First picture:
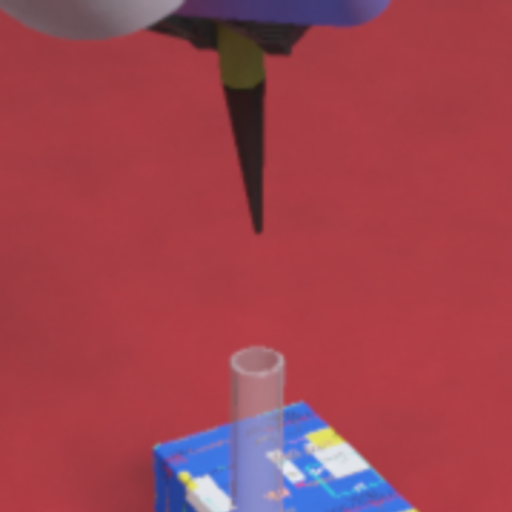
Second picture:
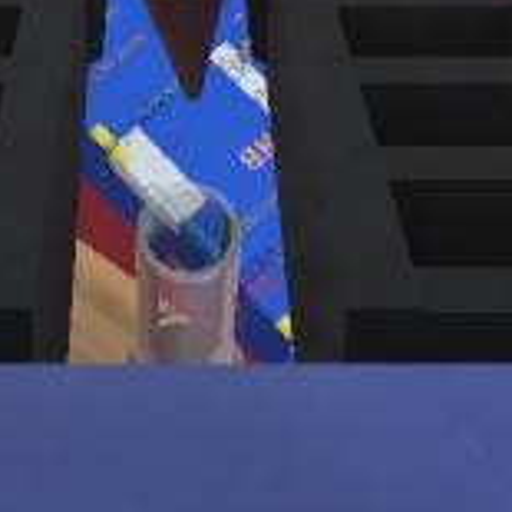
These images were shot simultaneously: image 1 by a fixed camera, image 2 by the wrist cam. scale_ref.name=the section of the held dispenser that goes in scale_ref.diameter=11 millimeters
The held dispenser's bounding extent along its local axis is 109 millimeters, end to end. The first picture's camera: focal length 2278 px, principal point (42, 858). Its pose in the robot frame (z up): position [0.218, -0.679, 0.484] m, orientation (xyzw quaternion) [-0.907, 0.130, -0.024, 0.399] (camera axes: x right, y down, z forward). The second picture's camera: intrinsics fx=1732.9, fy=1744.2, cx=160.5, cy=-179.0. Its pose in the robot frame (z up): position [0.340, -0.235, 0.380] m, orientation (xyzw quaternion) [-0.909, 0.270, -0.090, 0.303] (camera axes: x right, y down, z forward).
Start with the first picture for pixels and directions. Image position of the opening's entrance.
(257, 360)

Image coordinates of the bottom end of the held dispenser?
(258, 231)

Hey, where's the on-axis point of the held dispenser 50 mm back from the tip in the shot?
(242, 63)

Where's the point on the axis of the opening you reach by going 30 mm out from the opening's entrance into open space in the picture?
(257, 261)

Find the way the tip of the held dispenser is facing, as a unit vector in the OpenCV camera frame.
[0.15, 0.62, 0.77]

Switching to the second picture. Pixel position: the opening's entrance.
(188, 230)

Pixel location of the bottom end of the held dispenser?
(192, 92)

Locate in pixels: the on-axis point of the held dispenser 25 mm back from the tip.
(186, 18)

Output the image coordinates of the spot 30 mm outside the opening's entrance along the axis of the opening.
(191, 130)

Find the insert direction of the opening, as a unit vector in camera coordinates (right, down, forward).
[0.00, 0.60, 0.80]

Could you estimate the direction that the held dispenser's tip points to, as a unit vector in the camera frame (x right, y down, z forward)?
[0.04, 0.46, 0.89]

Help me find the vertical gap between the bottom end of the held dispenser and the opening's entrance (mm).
38.2 mm

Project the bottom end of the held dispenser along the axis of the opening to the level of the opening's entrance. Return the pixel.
(188, 223)

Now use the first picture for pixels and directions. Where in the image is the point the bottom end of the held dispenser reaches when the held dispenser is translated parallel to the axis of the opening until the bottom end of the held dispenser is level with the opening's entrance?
(257, 358)

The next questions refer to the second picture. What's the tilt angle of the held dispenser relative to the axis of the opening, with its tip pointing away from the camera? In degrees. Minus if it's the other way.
+10

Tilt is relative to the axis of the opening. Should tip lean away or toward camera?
toward

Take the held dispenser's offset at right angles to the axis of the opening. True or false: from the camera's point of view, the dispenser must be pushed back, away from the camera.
False

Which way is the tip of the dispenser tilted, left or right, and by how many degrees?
Right, 2 degrees

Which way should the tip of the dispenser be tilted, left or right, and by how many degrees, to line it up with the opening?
Left, 2 degrees

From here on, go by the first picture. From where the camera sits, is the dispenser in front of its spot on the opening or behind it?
behind
